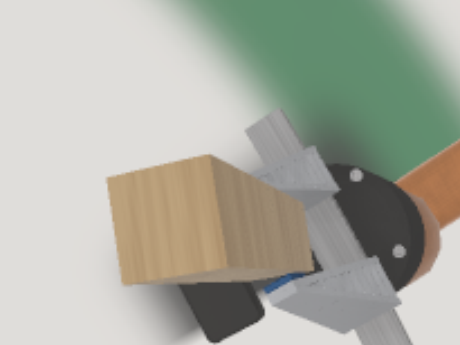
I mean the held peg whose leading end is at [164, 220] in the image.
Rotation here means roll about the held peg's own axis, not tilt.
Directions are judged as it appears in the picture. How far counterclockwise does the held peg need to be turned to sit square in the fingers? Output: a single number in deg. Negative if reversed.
20
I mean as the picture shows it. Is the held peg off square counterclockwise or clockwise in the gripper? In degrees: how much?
20° clockwise
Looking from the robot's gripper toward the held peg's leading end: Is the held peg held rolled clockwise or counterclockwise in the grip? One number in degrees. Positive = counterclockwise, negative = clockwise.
20
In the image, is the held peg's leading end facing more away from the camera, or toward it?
toward
